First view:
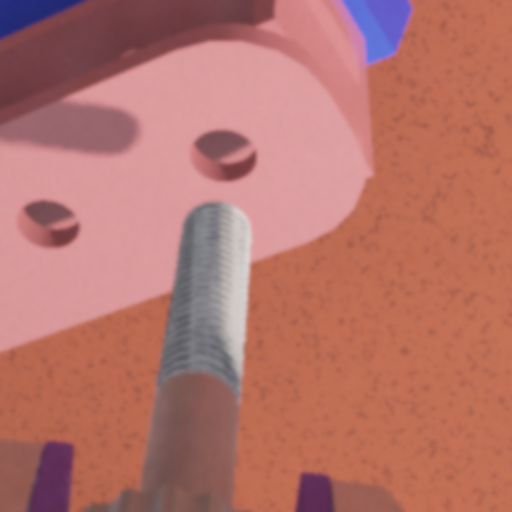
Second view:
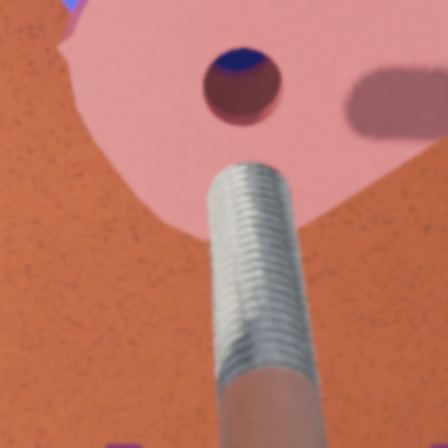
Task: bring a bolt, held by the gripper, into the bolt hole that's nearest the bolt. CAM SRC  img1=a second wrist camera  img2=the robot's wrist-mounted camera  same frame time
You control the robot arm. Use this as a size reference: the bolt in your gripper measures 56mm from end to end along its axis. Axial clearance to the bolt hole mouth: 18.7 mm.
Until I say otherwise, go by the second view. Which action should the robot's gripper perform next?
Tilt the bolt's tail end 12° closer to the camera, pivoting on its leading end. Move the bolt 5 mm closer to the camera. Then guide it straight in.
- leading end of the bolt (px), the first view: (216, 229)
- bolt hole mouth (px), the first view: (223, 156)
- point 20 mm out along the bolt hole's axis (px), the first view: (213, 271)
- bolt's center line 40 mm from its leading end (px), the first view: (186, 492)
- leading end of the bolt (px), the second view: (249, 195)
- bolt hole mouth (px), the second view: (242, 87)
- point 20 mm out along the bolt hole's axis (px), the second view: (249, 147)
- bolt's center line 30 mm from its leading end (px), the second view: (270, 411)
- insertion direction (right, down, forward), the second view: [-0.01, -0.41, 0.91]
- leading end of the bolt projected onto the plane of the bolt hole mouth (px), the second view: (244, 134)
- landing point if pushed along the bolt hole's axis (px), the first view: (225, 124)
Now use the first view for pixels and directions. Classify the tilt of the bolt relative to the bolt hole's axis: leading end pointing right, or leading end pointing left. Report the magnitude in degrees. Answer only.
right, 1°
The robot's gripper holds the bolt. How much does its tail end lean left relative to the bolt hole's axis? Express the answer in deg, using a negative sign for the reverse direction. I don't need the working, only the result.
1
